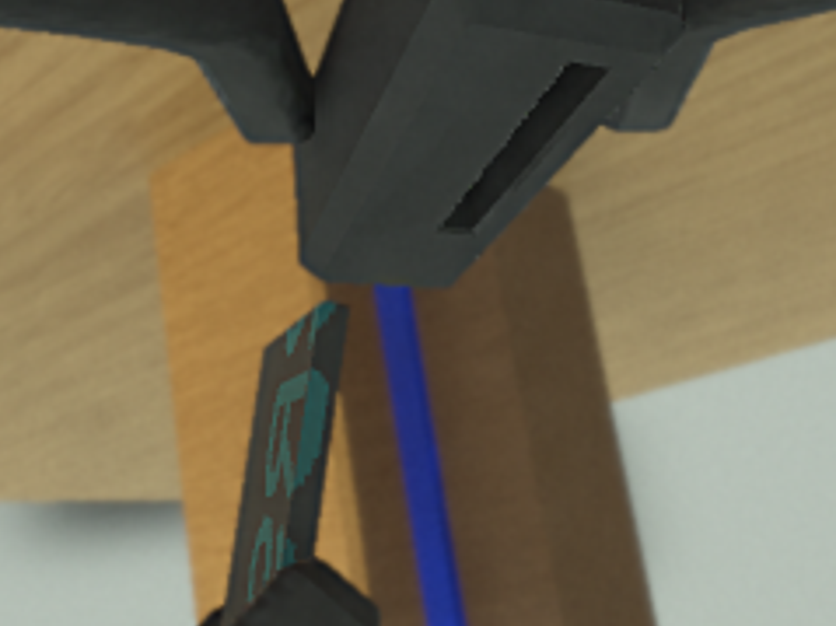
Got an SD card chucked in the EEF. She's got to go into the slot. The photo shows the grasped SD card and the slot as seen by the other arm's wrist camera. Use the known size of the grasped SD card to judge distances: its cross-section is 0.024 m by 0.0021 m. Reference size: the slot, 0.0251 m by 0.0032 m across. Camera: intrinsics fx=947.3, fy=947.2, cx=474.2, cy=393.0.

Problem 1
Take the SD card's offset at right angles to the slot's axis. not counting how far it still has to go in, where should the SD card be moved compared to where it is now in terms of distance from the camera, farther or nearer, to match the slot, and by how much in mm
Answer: nearer, 5.4 mm
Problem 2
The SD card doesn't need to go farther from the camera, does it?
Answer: No, it doesn't.
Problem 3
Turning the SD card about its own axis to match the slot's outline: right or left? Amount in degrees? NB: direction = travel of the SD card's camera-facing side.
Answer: 0.0 deg
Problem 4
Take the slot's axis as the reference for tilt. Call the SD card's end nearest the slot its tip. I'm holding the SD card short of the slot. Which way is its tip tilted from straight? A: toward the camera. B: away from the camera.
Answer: A
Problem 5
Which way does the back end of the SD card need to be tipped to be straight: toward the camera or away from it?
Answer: The back end needs to be tipped toward the camera.
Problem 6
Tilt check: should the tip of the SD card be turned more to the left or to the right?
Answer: left
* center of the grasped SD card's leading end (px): [300, 328]
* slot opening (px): [514, 163]
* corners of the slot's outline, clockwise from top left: [570, 66], [612, 73], [473, 233], [441, 230]
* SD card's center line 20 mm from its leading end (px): [263, 582]
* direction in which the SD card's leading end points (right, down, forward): [0.12, -0.98, 0.14]
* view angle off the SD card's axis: 79.6 deg
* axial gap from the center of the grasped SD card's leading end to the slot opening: 10.3 mm
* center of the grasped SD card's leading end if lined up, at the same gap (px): [529, 285]
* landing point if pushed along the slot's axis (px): [294, 210]
